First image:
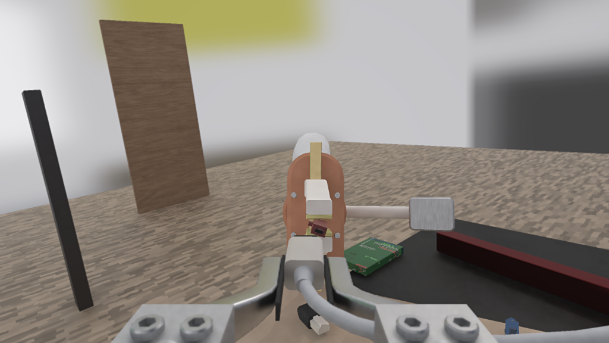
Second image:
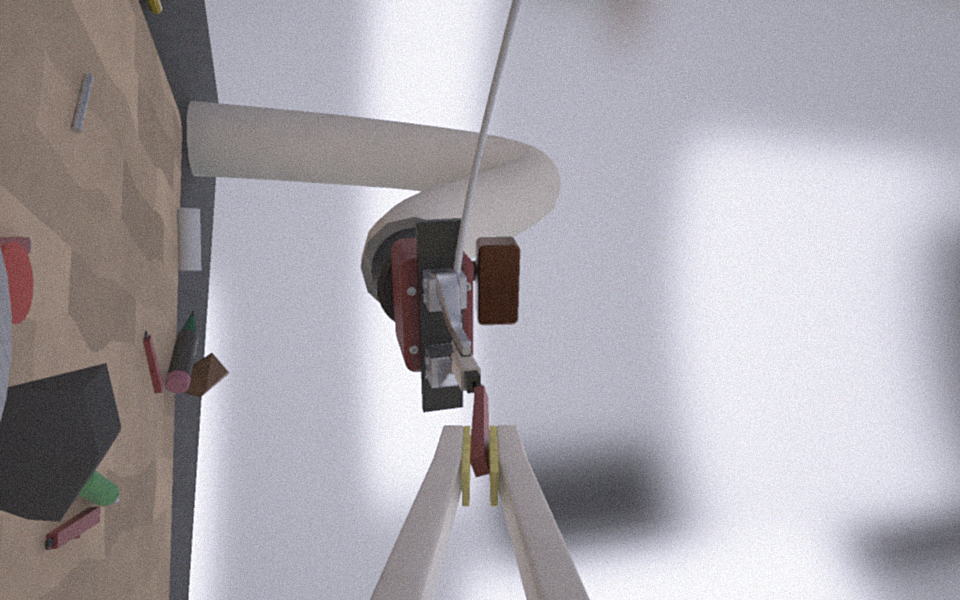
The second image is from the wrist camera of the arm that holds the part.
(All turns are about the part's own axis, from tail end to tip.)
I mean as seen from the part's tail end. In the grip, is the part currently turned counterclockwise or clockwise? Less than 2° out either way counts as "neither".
Counterclockwise
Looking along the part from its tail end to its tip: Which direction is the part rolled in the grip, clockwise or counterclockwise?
Counterclockwise
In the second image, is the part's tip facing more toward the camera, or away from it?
Away
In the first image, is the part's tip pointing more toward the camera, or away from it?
Toward
